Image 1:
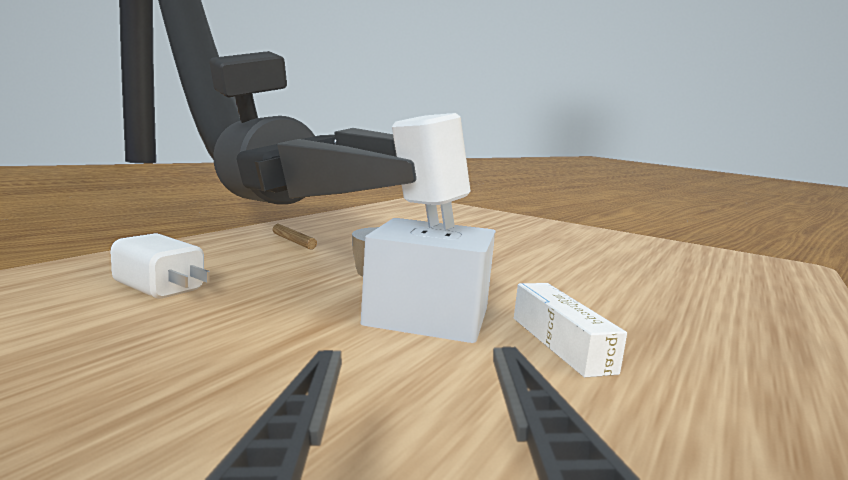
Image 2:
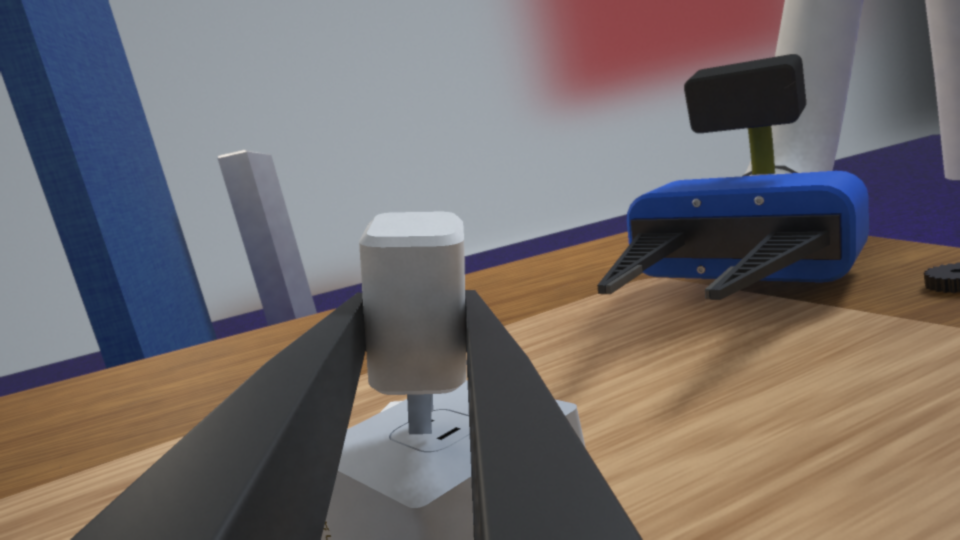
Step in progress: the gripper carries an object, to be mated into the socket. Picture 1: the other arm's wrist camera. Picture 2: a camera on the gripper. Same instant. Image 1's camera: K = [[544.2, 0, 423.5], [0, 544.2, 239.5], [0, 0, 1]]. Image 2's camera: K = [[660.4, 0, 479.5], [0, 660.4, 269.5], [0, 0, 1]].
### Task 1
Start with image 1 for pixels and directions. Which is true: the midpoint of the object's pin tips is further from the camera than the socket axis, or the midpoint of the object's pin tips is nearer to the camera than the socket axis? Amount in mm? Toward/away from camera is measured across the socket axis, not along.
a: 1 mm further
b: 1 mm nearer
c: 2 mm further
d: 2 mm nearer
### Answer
c
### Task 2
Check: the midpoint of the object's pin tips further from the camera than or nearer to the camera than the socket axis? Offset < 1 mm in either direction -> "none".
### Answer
further
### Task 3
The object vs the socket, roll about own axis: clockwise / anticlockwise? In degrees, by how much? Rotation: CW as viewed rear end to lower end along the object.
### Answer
39 degrees clockwise
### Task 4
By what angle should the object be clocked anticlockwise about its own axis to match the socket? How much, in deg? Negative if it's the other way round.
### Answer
39
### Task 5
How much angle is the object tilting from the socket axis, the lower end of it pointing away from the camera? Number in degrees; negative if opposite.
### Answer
4
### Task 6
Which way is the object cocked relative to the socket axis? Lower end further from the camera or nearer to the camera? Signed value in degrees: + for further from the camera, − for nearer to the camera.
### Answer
4
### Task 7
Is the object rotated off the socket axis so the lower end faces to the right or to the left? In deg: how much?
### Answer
13 degrees right
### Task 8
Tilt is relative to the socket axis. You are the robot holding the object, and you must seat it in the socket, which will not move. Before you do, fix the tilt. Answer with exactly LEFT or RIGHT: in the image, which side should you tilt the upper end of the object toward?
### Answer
RIGHT
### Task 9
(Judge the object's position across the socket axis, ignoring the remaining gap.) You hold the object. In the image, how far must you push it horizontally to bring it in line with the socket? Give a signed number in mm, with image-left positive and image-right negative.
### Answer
+3 mm
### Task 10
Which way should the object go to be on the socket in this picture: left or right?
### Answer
left
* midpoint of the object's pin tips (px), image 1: (441, 227)
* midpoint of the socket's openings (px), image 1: (436, 233)
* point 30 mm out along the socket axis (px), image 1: (441, 176)
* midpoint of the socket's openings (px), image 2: (435, 429)
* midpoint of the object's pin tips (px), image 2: (421, 421)
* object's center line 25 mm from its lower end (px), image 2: (418, 340)
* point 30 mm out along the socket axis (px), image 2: (409, 330)
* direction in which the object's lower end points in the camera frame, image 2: [0.01, 0.96, 0.29]
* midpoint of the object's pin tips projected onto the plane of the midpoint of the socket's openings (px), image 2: (424, 431)
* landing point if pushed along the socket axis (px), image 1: (441, 232)
